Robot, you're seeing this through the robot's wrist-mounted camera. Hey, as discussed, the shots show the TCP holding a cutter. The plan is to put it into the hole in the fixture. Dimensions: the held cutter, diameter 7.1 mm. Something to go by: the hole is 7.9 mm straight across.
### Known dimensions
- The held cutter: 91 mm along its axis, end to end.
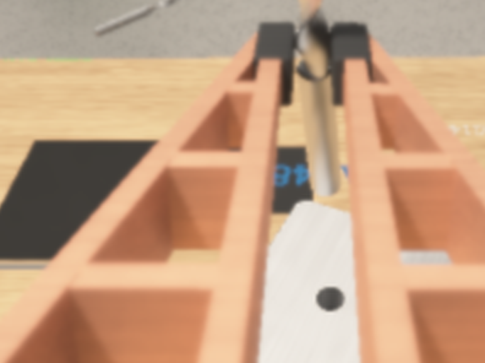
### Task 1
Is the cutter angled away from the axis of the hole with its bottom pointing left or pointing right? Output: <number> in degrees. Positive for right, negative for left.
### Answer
2
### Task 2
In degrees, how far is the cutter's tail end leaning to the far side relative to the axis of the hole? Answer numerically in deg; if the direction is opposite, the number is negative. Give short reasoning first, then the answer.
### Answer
If it were straight, the cutter would be seen about 45° from end-on
It's seen about 34° from end-on
Its tail end leans 45 - 34 = 11° to the near side, so its bottom points to the far side
=> -11
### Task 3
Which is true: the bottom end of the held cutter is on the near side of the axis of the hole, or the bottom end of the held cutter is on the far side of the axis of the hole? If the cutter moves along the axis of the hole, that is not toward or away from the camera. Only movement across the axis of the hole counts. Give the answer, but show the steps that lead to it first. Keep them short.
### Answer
Bottom at [326, 185], hole at [330, 298]
Gap along the axis ≈ 44.9 mm
Pushed straight in, it lands at [329, 307]
Its miss has a component of 8.8 px to the near side
Scale that way ≈ 3.23 px/mm
Offset = 8.8 / 3.23 = 2.7 mm
=> near side
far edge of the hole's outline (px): [330, 286]
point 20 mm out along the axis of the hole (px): [329, 248]
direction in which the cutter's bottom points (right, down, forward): [0.05, 0.71, 0.70]
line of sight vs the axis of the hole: 37°
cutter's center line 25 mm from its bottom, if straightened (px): [324, 99]
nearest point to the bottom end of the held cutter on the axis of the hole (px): [327, 176]
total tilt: 12°
